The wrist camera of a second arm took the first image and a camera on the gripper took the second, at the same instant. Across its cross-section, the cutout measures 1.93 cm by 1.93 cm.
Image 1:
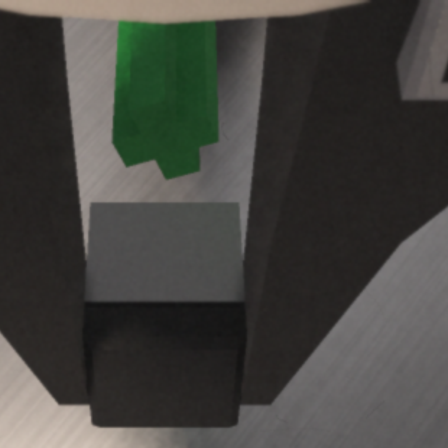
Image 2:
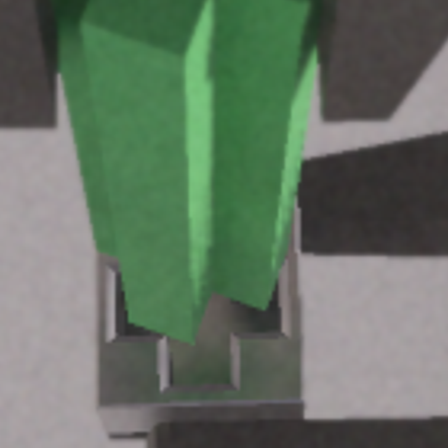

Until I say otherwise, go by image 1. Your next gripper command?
Turn the held cross-shaped piece 21° anticlockwise, as seen from its back end. Then slide it straight in.

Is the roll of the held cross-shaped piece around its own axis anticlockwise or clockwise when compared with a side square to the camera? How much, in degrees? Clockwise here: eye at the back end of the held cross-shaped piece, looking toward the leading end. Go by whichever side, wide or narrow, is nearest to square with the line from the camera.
Clockwise, 22°
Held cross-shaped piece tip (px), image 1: [165, 142]
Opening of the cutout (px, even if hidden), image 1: [164, 250]
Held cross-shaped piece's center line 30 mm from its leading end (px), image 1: [166, 39]
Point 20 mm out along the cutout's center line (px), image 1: [164, 169]
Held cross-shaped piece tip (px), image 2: [191, 249]
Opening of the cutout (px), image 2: [197, 300]
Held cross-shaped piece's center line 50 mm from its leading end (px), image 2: [188, 115]
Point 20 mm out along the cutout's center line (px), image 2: [193, 264]
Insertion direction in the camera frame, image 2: [0.02, 0.31, 0.95]
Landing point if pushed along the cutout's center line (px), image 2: [197, 299]
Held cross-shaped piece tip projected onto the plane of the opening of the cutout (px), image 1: [165, 250]
